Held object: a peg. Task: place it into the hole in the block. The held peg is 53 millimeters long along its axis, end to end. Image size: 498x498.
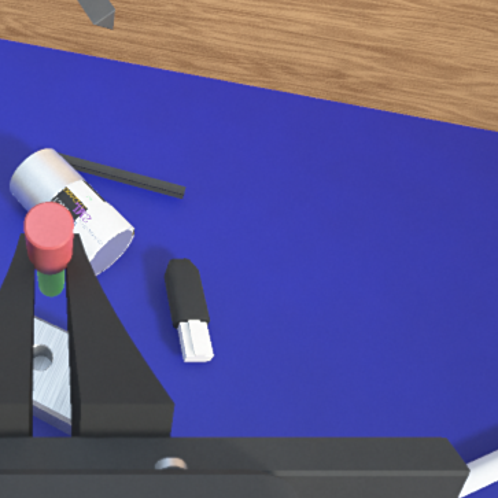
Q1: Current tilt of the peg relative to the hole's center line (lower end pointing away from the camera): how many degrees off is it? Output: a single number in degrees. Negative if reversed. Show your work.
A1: Lower end at (51, 283)
50 mm back along its center line: (48, 228)
If it were straight, that would be at (52, 190)
The difference has a component of 35.6 px toward the camera
At about 3.7 px/mm, that's 35.6 / 3.7 = 9.6 mm
Its top leans asin(9.6 / 50) = 11° that way, so its lower end points away from the camera
Answer: 11
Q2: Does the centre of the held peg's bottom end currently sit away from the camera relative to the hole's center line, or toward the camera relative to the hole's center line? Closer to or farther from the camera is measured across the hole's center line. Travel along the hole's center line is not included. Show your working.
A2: Lower end at (51, 283), hole at (40, 357)
Gap along the axis ≈ 77.8 mm
Pushed straight in, it lands at (50, 366)
Its miss has a component of 9.3 px toward the camera
Scale that way ≈ 2.52 px/mm
Offset = 9.3 / 2.52 = 3.7 mm
Answer: Toward
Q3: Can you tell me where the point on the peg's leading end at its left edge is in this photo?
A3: (38, 283)
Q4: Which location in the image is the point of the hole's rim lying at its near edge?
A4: (40, 370)
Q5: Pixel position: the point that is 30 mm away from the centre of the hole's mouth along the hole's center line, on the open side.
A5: (39, 330)
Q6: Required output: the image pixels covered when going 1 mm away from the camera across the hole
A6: 2.5
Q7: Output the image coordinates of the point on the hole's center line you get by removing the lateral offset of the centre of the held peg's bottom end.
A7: (37, 272)
